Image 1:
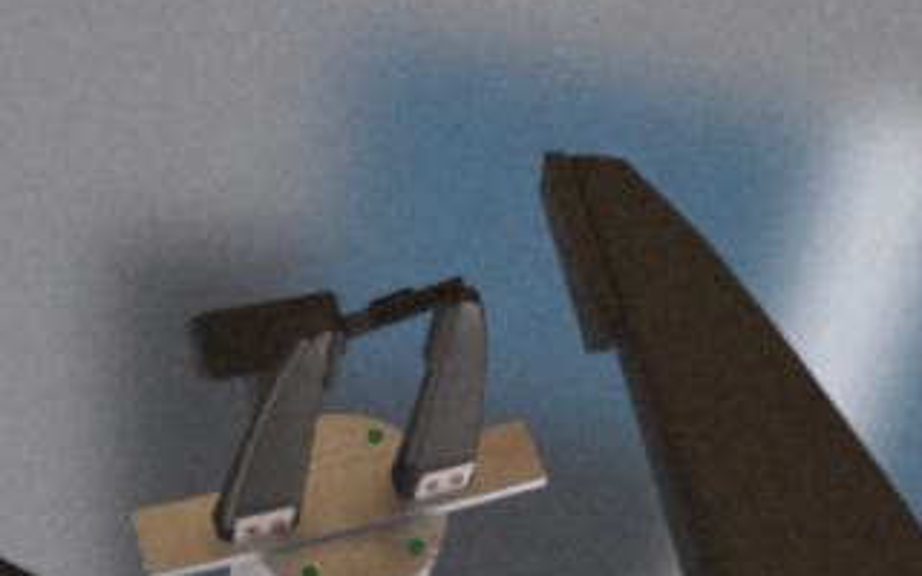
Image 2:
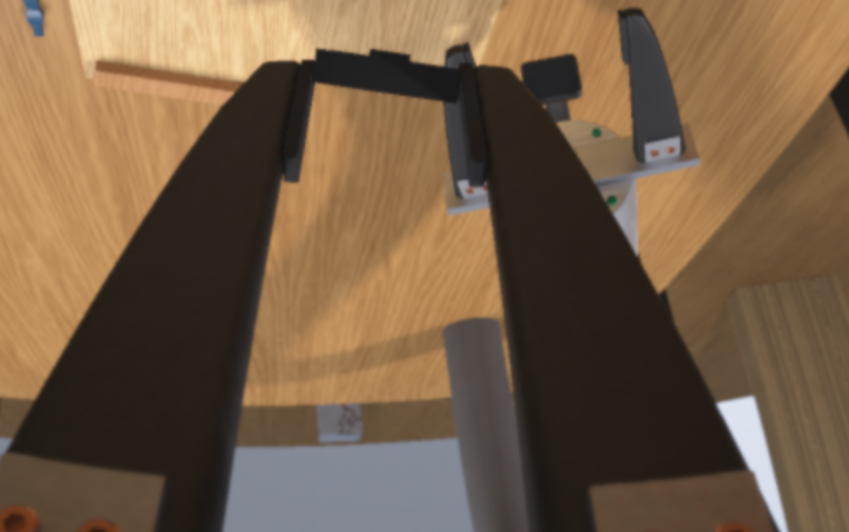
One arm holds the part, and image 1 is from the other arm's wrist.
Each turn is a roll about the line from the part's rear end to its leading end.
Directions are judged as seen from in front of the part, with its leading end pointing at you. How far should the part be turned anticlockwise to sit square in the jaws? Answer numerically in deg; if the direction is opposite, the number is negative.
-6.9

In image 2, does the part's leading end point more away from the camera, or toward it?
away

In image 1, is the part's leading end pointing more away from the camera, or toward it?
toward
